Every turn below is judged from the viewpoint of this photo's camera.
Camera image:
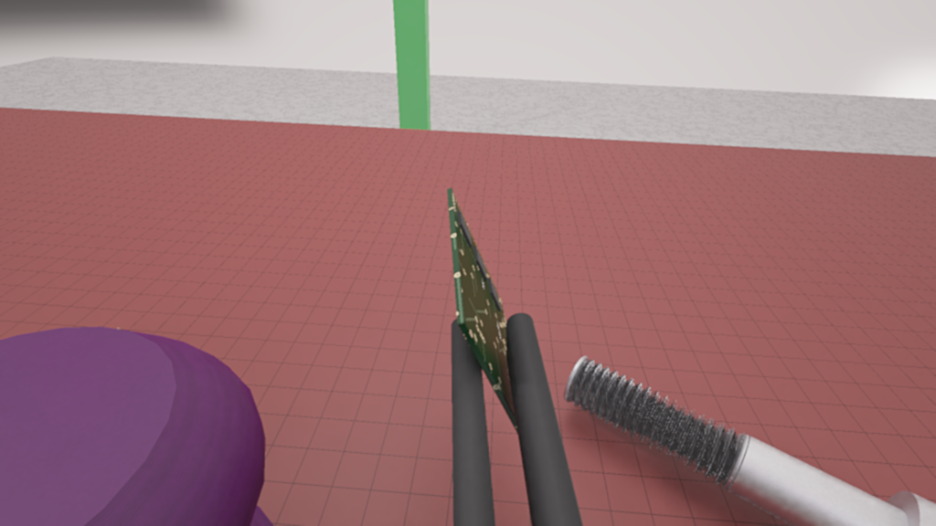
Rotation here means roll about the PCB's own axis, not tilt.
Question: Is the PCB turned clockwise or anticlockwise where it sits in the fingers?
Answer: anticlockwise
